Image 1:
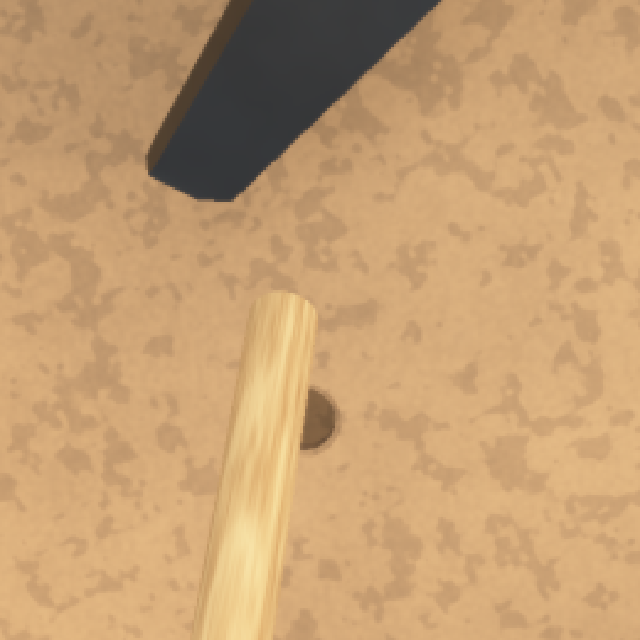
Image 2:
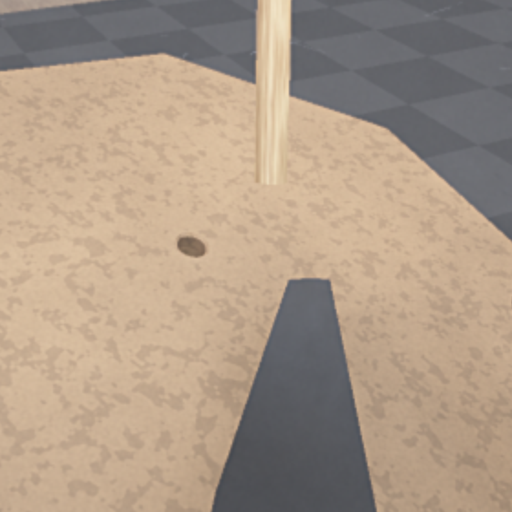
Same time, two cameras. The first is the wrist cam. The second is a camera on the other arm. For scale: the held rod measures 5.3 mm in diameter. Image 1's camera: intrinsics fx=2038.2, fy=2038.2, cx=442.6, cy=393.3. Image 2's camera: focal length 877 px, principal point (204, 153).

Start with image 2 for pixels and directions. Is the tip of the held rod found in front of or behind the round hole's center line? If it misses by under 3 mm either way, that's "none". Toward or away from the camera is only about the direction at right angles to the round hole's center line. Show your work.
Image 2: leading end at (270, 181), round hole at (192, 244)
Image 1: leading end at (283, 318), round hole at (303, 420)
Let g be the gap along the axis, d the offset away from image 2's camera, and s the offset to the right in image 2
s ≈ 9.2 mm
In image 2 it looks 13.7 mm out along the axis: 0.76 g + 0.65 d - 0.02 s = 13.7
In image 1 it looks -7.1 mm out along the axis: 0.22 g + 0.88 d - 0.43 s = -7.1
Solving: g = 27.1 mm, d = -10.4 mm
Final answer: in front
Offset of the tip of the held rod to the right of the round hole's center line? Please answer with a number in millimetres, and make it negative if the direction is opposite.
9.2
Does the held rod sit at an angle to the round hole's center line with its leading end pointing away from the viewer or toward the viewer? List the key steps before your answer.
If it were straight, the held rod would be seen about 55° from end-on
It's seen about 81° from end-on
Its back end leans 81 - 55 = 26° away from the viewer, so its leading end points toward the viewer
Final answer: toward
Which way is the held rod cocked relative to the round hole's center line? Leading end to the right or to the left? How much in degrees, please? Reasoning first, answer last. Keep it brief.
Leading end at (270, 181)
20 mm back along its center line: (273, 58)
If it were straight, that would be at (309, 80)
The difference has a component of 41.4 px to the left
At about 6.47 px/mm, that's 41.4 / 6.47 = 6.4 mm
Its back end leans asin(6.4 / 20) = 19° that way, so its leading end points to the right
Final answer: 19° right
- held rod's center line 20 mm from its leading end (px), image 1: (252, 508)
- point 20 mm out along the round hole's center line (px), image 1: (288, 472)
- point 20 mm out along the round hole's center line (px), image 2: (219, 163)
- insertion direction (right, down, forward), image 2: [-0.25, 0.78, 0.57]
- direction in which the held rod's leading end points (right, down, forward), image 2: [-0.01, 0.99, 0.12]
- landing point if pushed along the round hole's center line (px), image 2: (225, 297)
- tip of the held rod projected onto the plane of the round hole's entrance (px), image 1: (305, 269)
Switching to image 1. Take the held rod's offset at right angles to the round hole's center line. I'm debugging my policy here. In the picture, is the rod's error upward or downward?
Upward
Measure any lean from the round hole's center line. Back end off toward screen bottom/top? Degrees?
Toward screen bottom, 32°
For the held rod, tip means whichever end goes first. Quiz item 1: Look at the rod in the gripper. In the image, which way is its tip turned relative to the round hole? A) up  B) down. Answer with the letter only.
A
